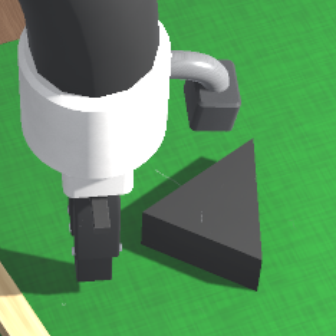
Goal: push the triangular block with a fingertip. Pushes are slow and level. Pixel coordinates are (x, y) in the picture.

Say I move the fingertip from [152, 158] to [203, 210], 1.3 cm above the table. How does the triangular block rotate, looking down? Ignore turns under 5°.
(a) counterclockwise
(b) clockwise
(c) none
c
